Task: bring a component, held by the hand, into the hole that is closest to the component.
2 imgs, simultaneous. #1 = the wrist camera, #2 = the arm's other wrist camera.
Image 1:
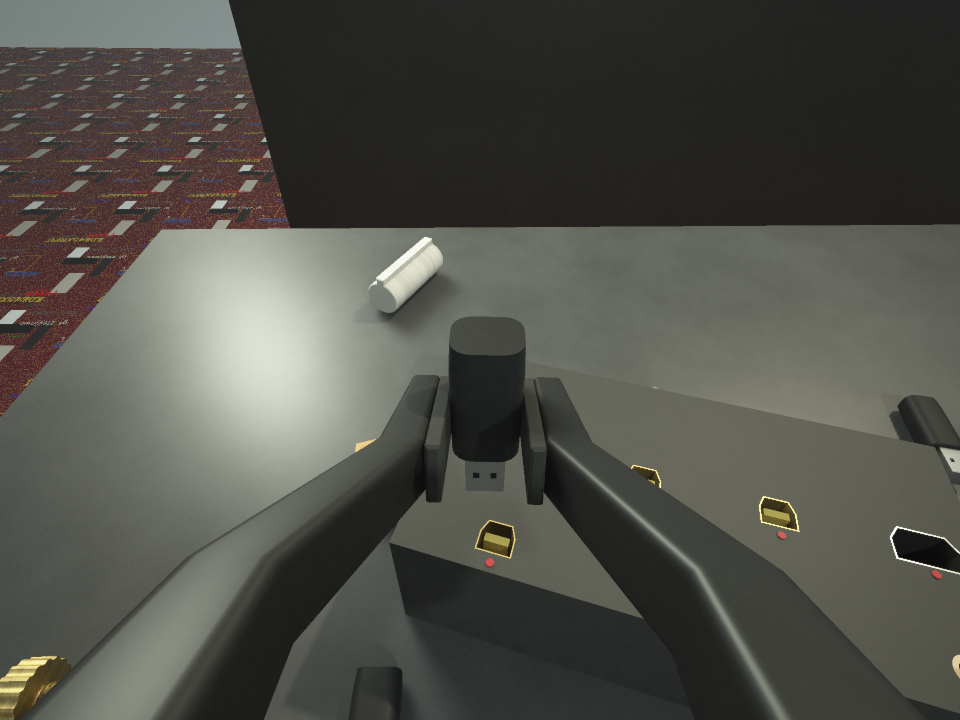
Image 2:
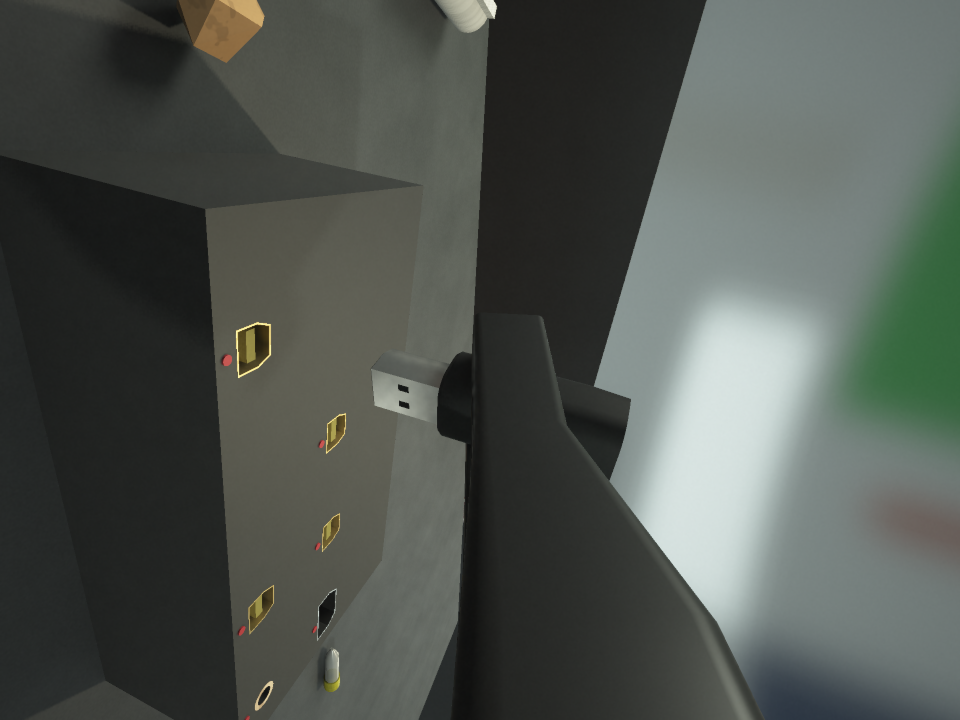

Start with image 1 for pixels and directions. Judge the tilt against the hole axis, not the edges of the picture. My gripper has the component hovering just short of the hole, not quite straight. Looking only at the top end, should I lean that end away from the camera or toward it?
Toward the camera.
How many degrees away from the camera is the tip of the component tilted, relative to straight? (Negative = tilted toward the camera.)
-2°
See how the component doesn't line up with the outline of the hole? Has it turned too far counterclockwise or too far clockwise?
counterclockwise
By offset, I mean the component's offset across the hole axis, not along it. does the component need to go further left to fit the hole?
no
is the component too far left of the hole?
yes
